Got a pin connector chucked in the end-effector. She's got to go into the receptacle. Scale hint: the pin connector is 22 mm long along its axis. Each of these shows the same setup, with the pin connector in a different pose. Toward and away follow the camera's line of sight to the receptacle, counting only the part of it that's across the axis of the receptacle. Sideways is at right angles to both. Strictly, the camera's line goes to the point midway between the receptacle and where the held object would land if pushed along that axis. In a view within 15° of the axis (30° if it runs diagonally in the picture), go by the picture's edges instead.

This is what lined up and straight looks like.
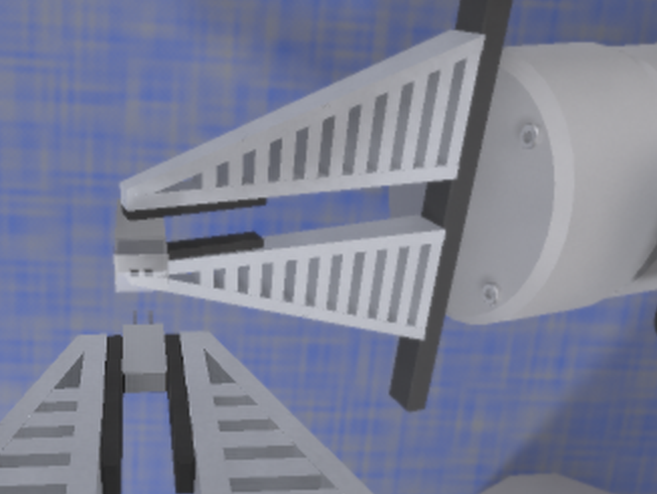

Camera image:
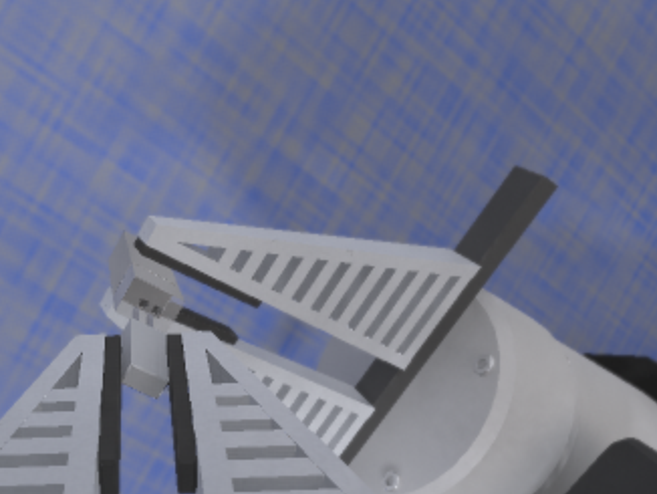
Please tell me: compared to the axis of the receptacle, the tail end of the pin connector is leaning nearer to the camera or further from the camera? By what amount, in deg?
5° further

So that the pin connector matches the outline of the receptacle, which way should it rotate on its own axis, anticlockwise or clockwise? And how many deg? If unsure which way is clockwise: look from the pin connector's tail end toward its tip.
1° clockwise

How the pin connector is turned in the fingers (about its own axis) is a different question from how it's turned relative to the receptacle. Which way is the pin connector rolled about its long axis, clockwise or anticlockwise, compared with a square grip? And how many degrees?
30° clockwise

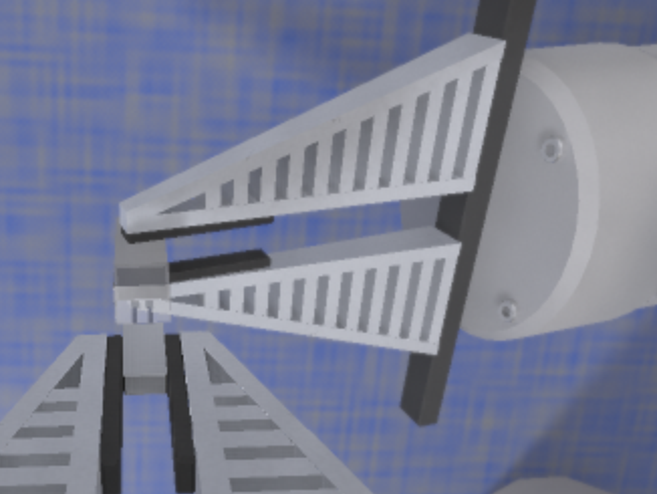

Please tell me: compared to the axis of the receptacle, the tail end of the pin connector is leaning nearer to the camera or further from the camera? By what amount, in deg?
1° further

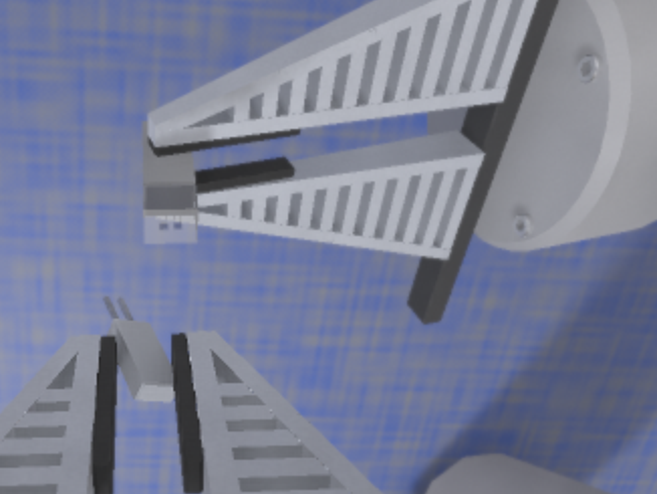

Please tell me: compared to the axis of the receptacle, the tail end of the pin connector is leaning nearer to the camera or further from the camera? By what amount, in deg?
0°

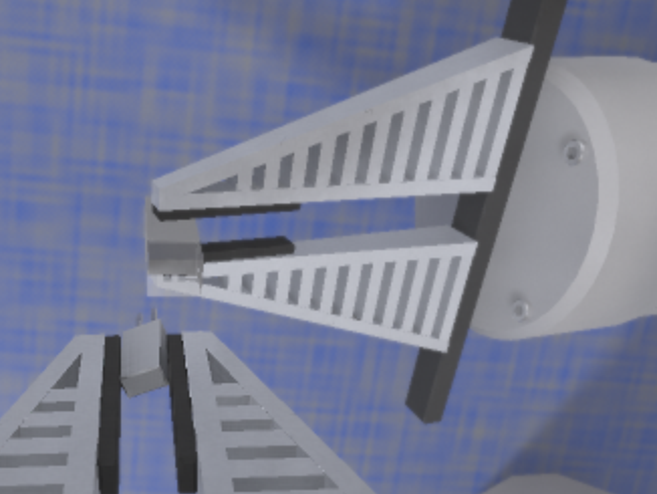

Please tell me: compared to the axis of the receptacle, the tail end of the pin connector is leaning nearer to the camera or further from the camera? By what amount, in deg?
1° nearer

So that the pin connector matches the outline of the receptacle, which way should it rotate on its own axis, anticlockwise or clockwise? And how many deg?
23° clockwise

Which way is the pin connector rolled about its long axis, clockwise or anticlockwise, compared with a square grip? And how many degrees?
21° anticlockwise

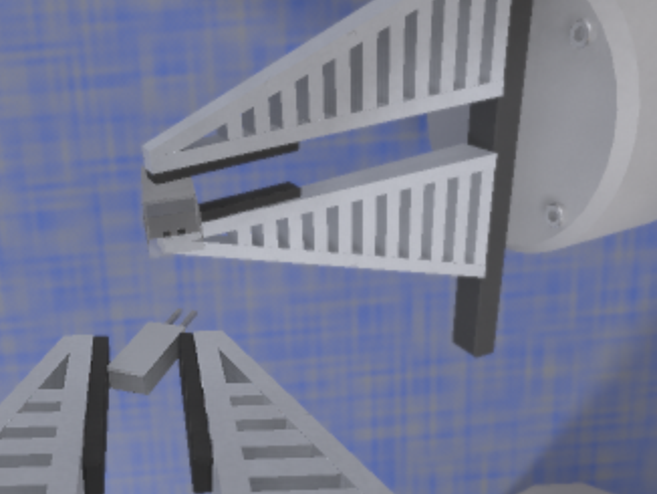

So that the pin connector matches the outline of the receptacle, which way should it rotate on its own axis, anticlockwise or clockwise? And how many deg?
3° anticlockwise

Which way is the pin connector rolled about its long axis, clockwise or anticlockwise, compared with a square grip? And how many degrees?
5° anticlockwise

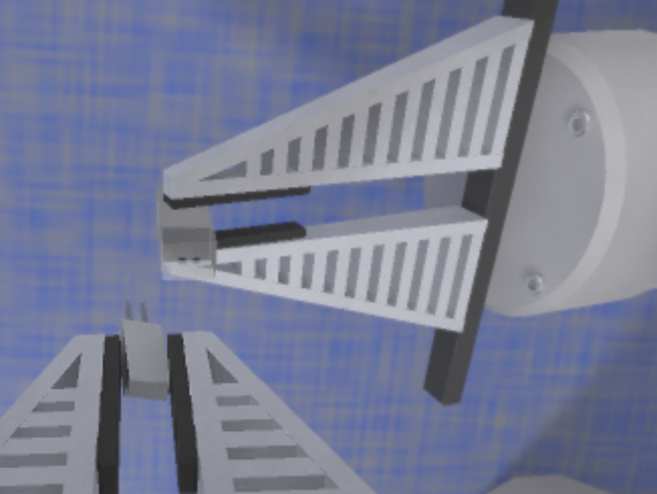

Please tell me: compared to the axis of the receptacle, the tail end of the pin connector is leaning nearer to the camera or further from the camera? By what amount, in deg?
9° further

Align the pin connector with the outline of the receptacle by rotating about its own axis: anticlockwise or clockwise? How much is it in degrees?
16° anticlockwise

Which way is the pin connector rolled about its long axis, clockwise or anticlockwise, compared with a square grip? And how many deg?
16° clockwise

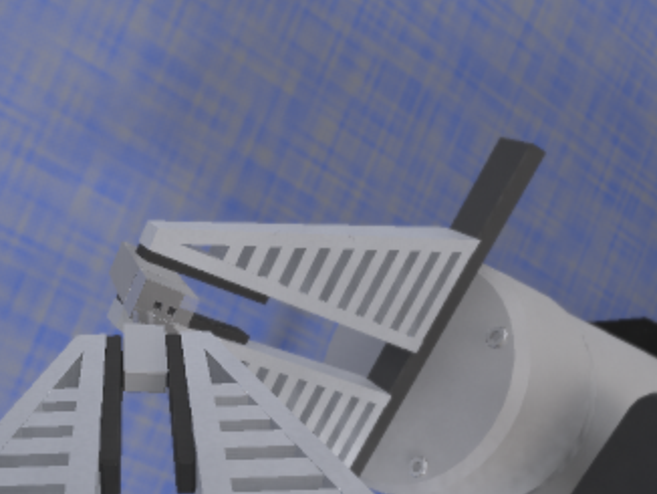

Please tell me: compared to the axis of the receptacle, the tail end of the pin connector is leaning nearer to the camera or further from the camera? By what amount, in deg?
5° further

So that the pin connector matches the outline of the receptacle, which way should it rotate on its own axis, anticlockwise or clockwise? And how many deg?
21° clockwise

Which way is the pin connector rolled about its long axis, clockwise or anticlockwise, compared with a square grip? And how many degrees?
5° clockwise
